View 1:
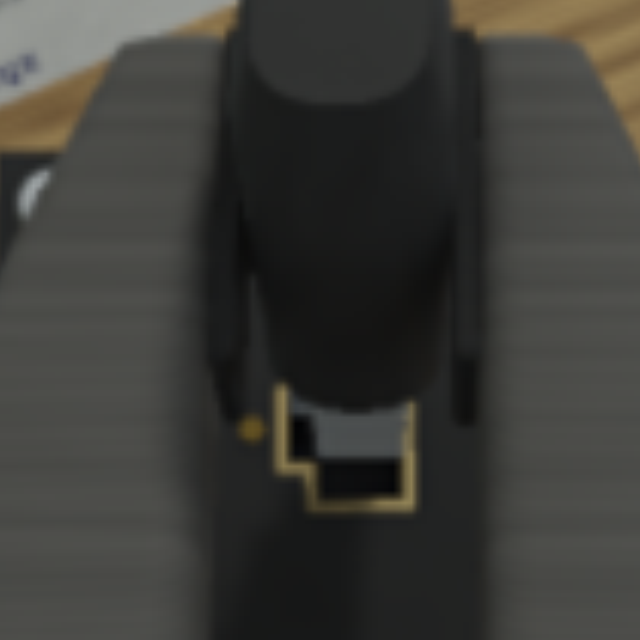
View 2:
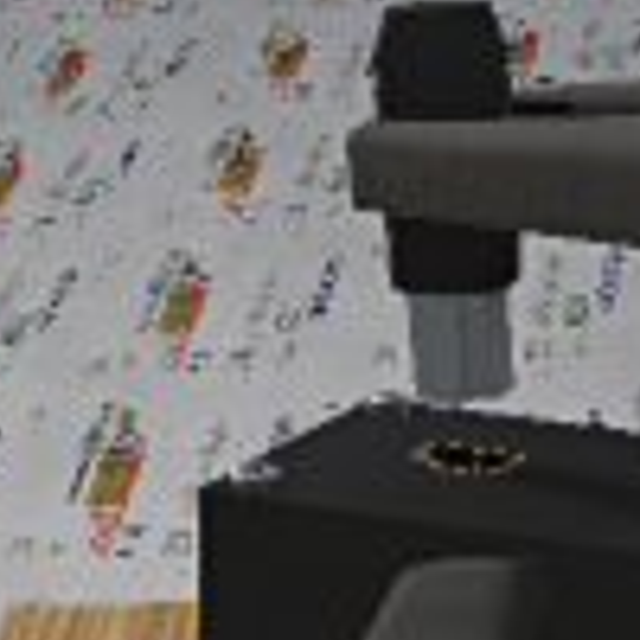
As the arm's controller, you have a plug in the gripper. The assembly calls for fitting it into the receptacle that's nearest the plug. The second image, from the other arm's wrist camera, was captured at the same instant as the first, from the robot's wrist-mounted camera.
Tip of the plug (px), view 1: [363, 387]
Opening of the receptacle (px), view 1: [358, 428]
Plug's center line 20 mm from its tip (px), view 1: [356, 269]
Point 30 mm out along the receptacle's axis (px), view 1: [385, 296]
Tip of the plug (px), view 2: [465, 393]
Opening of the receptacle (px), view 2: [467, 456]
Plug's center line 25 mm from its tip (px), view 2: [451, 209]
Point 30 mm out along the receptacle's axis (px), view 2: [477, 235]
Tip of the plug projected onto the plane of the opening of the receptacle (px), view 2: [462, 456]
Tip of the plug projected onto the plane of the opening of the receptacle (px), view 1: [356, 421]

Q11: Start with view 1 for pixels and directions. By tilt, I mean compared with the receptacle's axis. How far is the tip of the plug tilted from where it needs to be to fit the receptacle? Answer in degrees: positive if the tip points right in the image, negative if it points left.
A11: +6°

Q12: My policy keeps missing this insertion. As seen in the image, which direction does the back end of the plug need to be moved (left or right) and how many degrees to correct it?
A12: Right, 6 degrees

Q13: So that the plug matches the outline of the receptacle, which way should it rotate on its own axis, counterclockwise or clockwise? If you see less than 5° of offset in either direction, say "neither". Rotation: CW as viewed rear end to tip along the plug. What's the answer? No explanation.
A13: neither

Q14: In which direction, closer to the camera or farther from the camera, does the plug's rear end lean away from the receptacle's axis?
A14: Farther

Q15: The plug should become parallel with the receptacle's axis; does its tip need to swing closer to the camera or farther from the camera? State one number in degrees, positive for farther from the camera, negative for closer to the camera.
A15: 4

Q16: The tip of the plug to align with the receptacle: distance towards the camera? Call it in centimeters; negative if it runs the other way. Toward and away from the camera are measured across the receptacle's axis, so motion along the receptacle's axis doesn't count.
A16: 0.06

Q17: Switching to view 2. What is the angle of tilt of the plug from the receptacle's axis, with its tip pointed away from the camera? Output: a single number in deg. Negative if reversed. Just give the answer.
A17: 3

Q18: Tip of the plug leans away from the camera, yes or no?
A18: Yes

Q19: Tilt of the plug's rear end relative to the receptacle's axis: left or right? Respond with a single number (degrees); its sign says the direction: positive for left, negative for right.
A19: 7
